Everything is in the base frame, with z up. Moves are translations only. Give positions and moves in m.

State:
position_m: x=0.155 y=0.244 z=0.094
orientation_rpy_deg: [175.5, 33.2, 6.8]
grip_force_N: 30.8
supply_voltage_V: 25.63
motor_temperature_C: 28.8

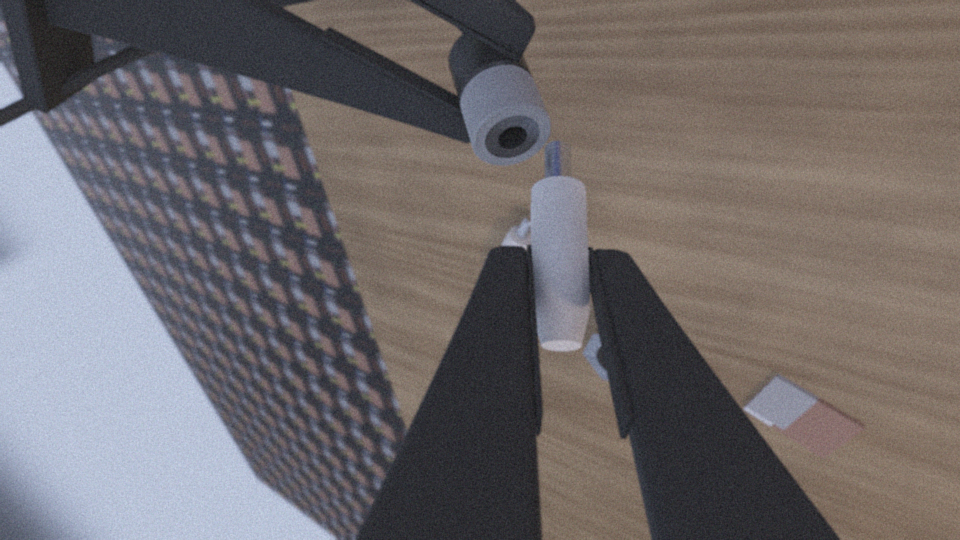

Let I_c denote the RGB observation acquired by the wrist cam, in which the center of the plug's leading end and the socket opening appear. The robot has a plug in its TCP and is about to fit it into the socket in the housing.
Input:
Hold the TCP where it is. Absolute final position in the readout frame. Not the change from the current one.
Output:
x=0.155 y=0.244 z=0.094
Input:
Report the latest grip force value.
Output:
30.8 N
